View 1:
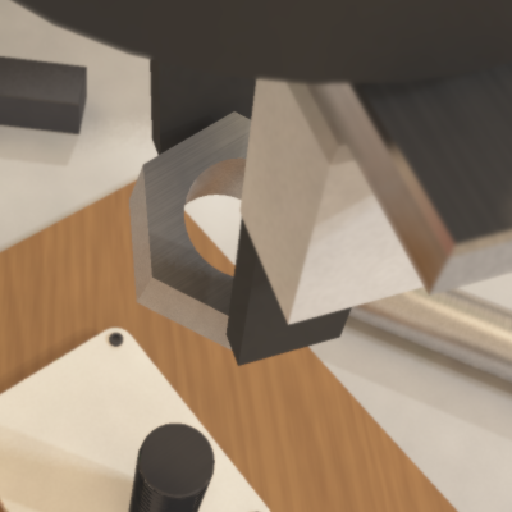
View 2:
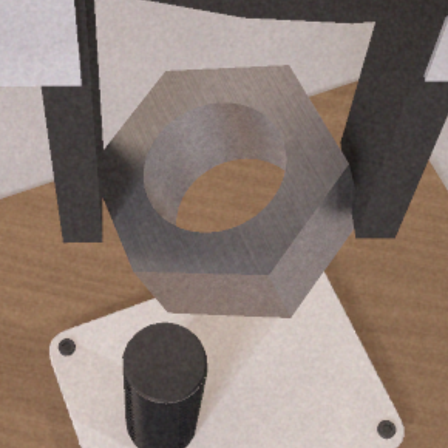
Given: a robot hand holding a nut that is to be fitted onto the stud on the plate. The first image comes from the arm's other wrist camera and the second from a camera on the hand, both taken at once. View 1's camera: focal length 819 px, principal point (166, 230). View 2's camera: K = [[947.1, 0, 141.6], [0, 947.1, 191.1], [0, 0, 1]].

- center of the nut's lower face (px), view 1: (221, 248)
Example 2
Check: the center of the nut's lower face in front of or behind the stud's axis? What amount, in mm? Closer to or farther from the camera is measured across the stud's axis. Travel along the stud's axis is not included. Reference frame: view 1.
10.1 mm behind
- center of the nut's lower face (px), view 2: (239, 217)
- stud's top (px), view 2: (165, 360)
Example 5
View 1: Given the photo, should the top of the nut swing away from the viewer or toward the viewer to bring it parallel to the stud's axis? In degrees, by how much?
15° away
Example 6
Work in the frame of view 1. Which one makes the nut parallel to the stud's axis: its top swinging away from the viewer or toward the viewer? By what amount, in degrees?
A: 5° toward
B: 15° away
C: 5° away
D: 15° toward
B
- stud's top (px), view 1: (177, 458)
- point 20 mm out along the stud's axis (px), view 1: (185, 428)
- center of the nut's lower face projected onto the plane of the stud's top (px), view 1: (178, 419)
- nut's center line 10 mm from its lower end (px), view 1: (235, 230)
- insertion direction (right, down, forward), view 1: [-0.08, 0.57, 0.82]
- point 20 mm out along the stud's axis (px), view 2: (167, 330)
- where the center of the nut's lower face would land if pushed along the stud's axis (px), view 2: (208, 374)
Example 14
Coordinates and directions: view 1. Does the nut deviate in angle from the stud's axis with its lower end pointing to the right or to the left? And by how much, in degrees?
9° left
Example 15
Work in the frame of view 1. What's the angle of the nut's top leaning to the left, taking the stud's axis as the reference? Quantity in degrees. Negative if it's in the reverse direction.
-9
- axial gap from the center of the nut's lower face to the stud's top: 79.3 mm
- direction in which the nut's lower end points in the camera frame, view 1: [-0.18, 0.31, 0.93]
